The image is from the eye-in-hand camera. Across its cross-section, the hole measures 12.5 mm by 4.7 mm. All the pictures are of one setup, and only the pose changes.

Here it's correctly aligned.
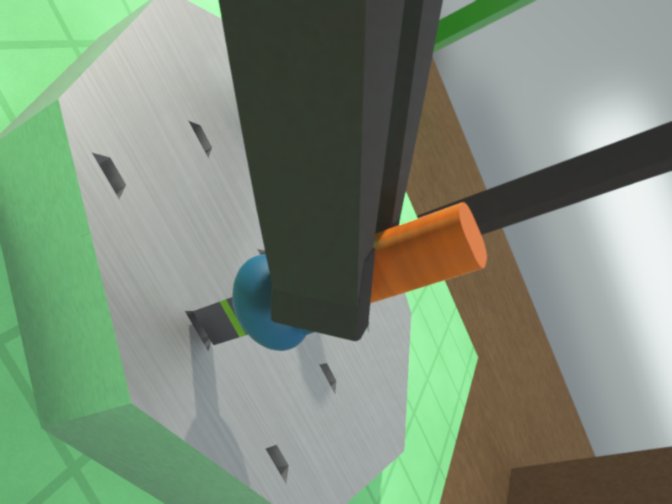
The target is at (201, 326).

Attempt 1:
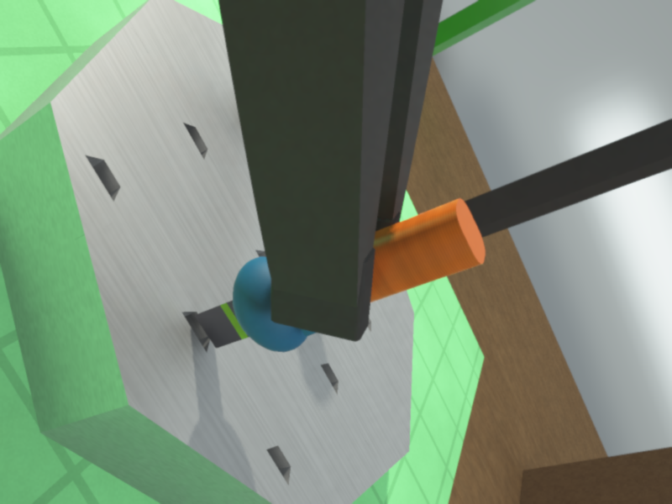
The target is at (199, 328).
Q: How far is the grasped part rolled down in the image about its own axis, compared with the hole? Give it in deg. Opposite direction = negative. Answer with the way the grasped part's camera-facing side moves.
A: 3

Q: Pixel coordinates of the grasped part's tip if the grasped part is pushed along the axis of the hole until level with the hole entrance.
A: (203, 330)

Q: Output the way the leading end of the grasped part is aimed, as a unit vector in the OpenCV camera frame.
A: [-0.83, 0.33, 0.46]

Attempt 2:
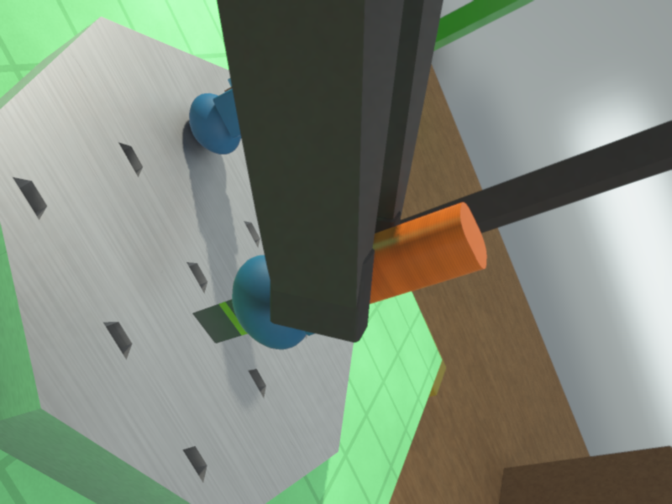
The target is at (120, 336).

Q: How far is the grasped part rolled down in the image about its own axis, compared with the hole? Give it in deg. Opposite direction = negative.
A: 10

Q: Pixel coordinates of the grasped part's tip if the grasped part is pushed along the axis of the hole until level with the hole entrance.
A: (128, 350)

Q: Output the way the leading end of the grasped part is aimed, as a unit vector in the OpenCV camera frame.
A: [-0.84, 0.30, 0.45]

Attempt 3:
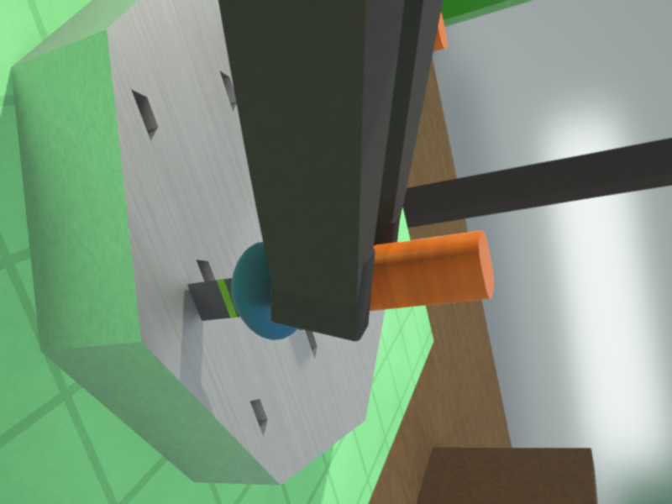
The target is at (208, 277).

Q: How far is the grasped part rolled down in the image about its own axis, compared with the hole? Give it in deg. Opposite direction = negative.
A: 0

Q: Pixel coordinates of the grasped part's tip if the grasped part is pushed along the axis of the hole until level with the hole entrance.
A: (195, 299)

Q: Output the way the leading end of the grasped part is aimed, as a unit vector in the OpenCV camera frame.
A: [-0.90, 0.13, 0.41]

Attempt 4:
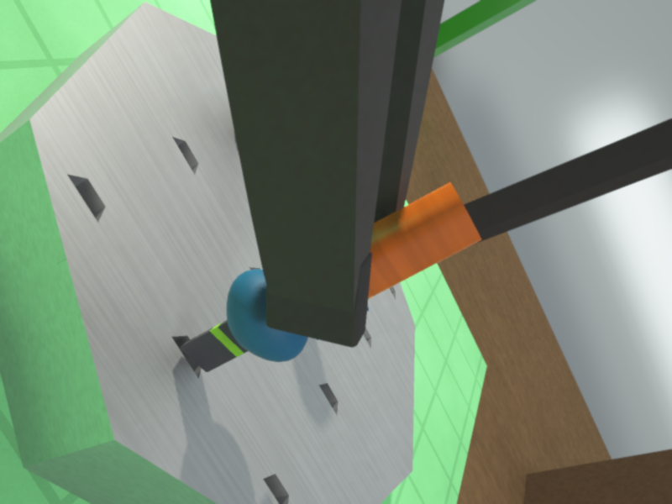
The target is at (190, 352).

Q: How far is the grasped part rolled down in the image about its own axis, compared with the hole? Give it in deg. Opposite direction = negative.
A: 23

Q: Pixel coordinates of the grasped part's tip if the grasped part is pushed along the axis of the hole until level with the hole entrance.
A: (187, 357)

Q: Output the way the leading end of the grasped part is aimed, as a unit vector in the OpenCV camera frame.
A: [-0.86, 0.46, 0.21]

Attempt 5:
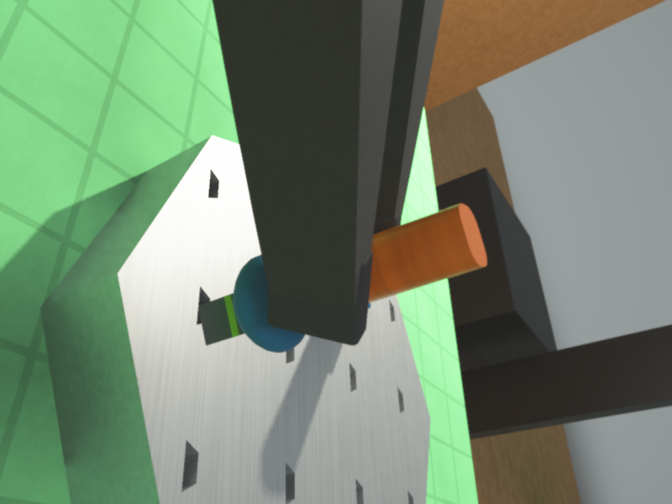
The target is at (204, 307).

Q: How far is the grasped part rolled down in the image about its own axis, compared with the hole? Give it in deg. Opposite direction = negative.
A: 22

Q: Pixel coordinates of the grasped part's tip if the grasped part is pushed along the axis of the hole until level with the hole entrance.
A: (174, 336)

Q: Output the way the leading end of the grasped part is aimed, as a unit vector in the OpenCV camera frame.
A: [-0.84, 0.30, 0.45]
